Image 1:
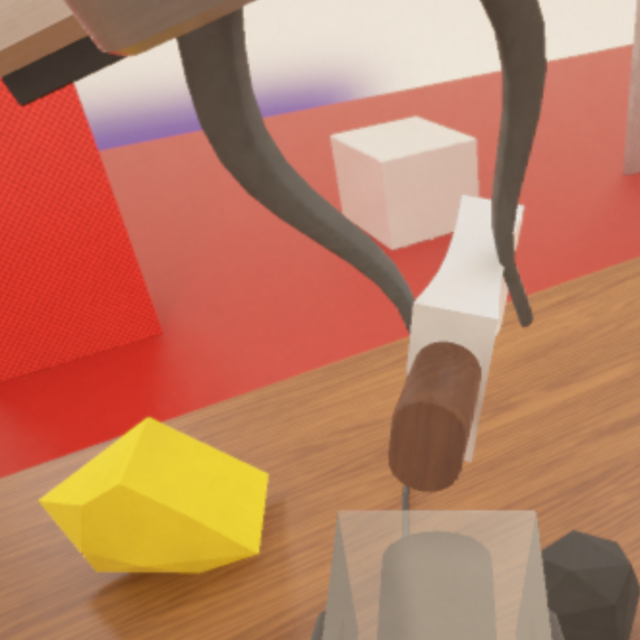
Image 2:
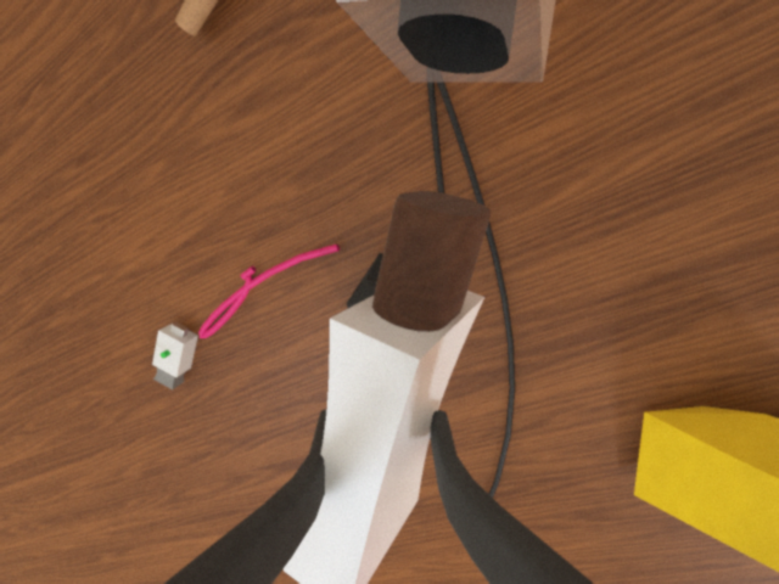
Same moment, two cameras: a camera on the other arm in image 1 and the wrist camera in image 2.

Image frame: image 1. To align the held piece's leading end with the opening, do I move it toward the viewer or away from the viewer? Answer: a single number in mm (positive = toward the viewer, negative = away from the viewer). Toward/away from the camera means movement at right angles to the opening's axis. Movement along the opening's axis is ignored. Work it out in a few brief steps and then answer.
Image 1: tip at (425, 449), opening at (436, 576)
Image 2: tip at (446, 202), opening at (455, 48)
Let g be the gap along the axis, d the offset away from image 1's camera, and s the offset to the right in image 1
s ≈ -2.2 mm
In image 1 it looks 23.5 mm out along the axis: 0.86 g - 0.51 d - 0.01 s = 23.5
In image 2 it looks 24.3 mm out along the axis: 0.94 g + 0.33 d + 0.09 s = 24.3
Solving: g = 26.5 mm, d = -1.3 mm
Final answer: -1.3

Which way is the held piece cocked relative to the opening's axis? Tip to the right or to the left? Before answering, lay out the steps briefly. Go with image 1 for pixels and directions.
Tip at (425, 449)
50 mm back along its center line: (464, 323)
If it were straight, that would be at (428, 292)
The difference has a component of 37.0 px to the right
At about 4.09 px/mm, that's 37.0 / 4.09 = 9.0 mm
Its rear end leans asin(9.0 / 50) = 10° that way, so its tip points to the left
Final answer: Left

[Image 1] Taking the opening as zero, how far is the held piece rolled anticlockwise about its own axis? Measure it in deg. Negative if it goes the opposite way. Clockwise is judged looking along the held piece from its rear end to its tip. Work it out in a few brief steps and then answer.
Across its tip, its midline runs from (389, 442) to (461, 456)
Matched to the opening, that would run from (389, 444) to (462, 454)
So it's rolled about 6° anticlockwise
Final answer: 6

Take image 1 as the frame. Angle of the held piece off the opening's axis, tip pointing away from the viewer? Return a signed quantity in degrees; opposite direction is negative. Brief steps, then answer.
Tip at (425, 449)
50 mm back along its center line: (464, 323)
If it were straight, that would be at (428, 292)
The difference has a component of 26.5 px away from the viewer
At about 3.29 px/mm, that's 26.5 / 3.29 = 8.1 mm
Its rear end leans asin(8.1 / 50) = 9° that way, so its tip points toward the viewer
Final answer: -9

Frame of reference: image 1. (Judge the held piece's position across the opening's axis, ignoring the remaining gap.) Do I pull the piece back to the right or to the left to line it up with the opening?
right

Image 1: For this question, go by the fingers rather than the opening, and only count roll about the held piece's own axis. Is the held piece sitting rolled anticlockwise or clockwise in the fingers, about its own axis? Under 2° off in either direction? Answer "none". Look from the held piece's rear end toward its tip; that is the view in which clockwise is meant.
Anticlockwise

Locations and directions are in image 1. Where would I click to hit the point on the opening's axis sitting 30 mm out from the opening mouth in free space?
(436, 440)

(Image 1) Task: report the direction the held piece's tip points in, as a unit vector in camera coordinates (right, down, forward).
[-0.18, 0.58, -0.80]

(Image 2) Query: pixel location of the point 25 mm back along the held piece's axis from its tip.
(414, 323)

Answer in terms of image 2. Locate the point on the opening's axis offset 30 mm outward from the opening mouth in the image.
(434, 220)

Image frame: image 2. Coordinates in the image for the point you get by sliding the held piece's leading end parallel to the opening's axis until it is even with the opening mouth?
(466, 45)

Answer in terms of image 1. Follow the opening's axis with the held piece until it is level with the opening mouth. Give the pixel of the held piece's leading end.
(423, 572)

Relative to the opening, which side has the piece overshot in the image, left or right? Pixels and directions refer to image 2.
Right

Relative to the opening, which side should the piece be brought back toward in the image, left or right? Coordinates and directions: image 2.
Left
